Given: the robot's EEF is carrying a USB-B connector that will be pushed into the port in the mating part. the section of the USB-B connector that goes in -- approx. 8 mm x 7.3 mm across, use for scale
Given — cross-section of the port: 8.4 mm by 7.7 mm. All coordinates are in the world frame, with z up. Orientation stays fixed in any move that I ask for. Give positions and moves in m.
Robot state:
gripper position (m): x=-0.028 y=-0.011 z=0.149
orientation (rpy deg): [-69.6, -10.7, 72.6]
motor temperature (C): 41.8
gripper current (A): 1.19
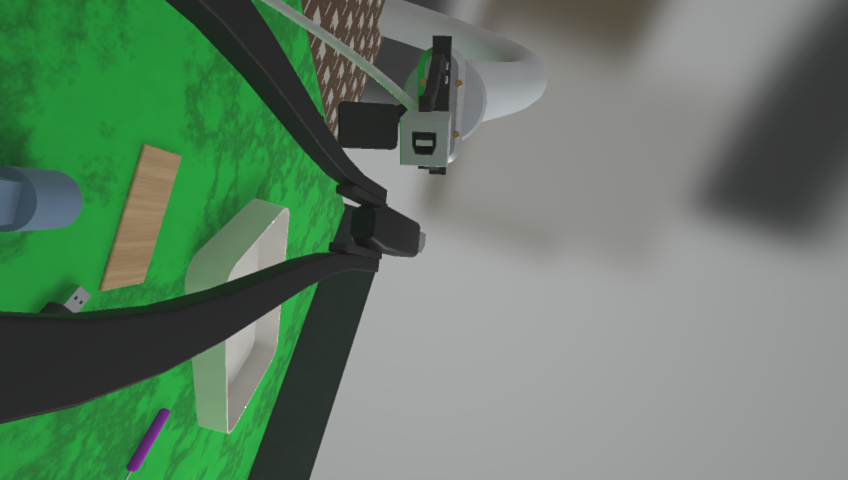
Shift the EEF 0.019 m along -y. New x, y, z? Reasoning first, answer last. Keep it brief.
Now at x=-0.028 y=-0.011 z=0.149
Move by x=0.000 y=-0.019 z=0.000
x: -0.028 + 0.000 = -0.028
y: -0.011 - 0.019 = -0.030
z: 0.149 + 0.000 = 0.149
So: x=-0.028 y=-0.030 z=0.149
